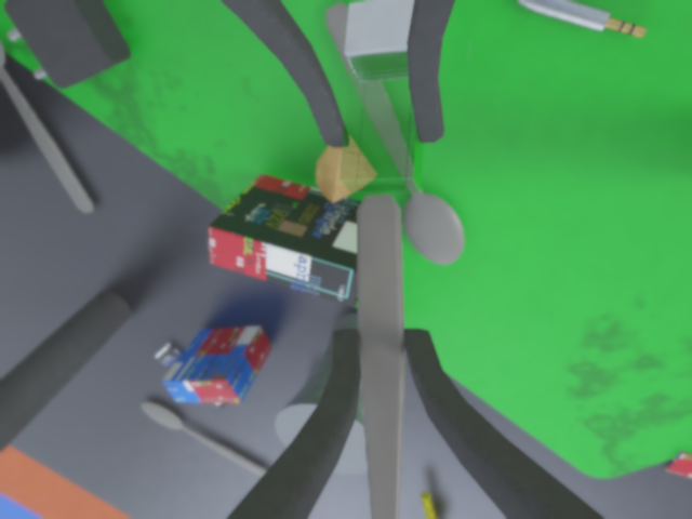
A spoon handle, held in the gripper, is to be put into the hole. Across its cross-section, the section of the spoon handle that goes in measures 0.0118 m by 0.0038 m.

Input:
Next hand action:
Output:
Swing the spoon handle's back end 6° to the left, pivoting on its leading end. Roll it 7° anticlockwise, as seen from its back end. Then push it straight in.
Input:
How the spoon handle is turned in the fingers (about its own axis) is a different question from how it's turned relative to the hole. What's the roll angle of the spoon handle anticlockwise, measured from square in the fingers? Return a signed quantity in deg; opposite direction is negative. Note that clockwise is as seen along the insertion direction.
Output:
12
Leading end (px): (378, 196)
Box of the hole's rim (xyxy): [355, 183, 405, 191]
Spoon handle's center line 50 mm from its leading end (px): (382, 389)
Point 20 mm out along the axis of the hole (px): (374, 261)
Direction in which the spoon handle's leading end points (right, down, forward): [-0.01, -0.98, 0.17]
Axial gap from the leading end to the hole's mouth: 2.3 mm
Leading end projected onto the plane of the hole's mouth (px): (378, 187)
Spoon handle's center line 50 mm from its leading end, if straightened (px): (362, 389)
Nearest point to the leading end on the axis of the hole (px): (379, 195)
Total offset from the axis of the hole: 0.4 mm
